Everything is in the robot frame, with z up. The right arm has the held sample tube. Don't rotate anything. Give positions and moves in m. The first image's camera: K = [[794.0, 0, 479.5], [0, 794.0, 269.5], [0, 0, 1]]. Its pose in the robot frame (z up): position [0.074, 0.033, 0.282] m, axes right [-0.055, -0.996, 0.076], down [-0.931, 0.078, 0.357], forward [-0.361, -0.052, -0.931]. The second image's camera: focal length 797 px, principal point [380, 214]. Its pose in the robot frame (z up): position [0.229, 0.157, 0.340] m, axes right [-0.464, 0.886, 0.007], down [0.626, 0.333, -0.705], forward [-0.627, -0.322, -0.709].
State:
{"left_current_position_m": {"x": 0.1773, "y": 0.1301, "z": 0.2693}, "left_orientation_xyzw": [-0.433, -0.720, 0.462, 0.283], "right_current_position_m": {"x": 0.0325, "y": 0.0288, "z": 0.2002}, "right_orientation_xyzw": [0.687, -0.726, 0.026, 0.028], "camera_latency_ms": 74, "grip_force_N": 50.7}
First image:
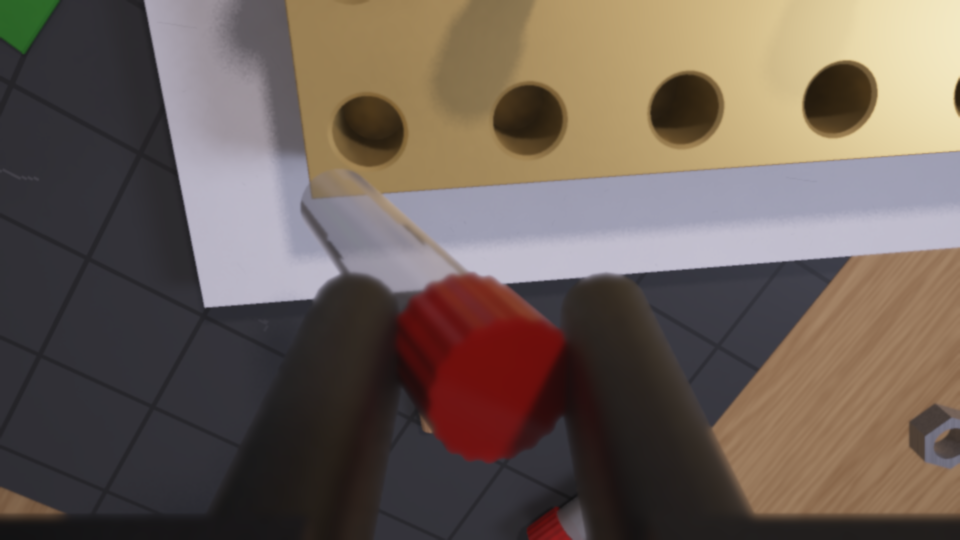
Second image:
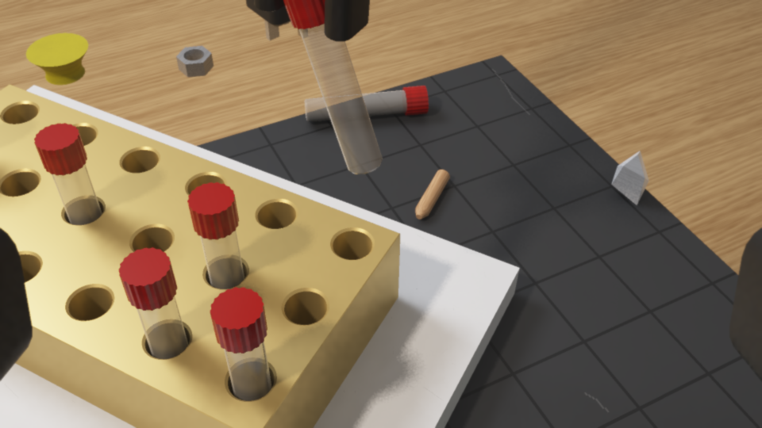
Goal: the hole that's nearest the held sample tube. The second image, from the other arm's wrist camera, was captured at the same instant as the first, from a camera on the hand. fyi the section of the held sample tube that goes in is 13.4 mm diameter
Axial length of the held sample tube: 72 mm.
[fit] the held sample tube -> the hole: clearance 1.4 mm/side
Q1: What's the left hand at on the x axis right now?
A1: 0.1773 m
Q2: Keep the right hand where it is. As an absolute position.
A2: {"x": 0.0325, "y": 0.0288, "z": 0.2002}
